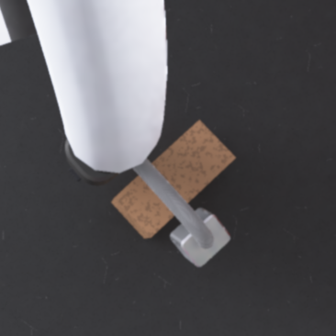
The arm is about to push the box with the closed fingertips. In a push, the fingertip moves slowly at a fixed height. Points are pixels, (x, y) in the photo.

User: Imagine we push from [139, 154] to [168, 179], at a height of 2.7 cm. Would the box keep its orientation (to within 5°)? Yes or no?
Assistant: Yes
